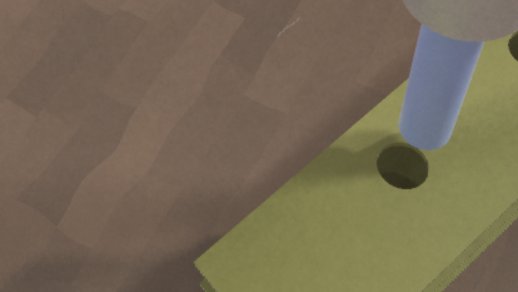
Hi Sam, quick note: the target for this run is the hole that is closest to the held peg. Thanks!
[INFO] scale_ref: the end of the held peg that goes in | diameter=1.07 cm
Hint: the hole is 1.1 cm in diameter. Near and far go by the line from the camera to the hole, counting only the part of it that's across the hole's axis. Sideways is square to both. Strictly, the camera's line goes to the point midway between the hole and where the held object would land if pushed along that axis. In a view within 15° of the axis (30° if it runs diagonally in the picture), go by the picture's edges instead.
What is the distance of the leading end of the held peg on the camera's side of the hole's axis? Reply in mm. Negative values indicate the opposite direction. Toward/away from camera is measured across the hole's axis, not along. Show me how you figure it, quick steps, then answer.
Tip at (423, 129), hole at (402, 165)
Gap along the axis ≈ 8.9 mm
Pushed straight in, it lands at (418, 147)
Its miss has a component of 22.1 px further from the camera
Scale that way ≈ 4.08 px/mm
Offset = 22.1 / 4.08 = 5.4 mm
Answer: -5.4
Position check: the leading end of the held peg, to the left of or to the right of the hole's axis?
Right
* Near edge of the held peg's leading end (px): (419, 145)
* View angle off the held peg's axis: 28°
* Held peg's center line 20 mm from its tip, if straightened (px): (437, 84)
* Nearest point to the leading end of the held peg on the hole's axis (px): (407, 148)
